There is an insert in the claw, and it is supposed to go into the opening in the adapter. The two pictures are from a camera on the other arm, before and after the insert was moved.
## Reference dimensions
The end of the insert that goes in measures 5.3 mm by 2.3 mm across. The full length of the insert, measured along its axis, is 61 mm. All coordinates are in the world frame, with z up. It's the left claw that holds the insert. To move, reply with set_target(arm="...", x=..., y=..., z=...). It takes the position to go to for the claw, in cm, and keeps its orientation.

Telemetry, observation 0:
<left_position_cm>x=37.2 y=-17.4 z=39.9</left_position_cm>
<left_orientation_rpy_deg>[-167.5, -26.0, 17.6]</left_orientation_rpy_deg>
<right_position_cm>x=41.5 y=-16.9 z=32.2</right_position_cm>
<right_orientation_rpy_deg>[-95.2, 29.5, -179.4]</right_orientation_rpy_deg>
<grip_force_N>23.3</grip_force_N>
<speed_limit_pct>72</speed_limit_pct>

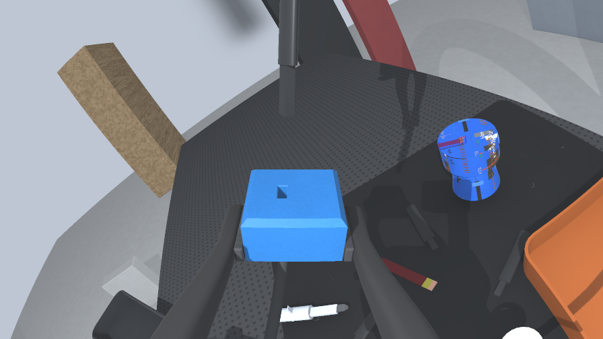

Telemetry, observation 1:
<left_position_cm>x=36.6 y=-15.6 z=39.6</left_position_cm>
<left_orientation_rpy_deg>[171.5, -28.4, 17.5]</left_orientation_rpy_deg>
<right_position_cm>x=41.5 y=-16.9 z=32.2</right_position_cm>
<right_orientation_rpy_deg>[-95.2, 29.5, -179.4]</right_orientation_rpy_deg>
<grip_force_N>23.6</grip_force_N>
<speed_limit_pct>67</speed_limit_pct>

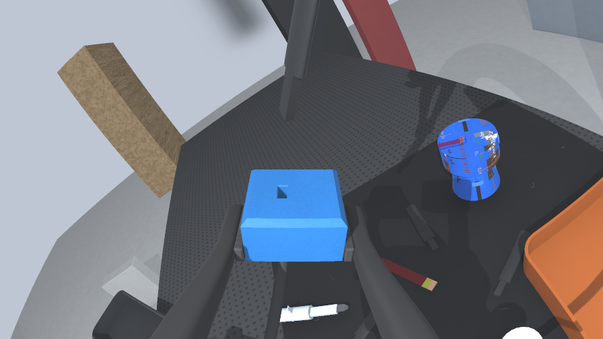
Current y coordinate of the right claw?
-16.9 cm
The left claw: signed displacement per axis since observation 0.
x=-0.6 y=1.8 z=-0.3
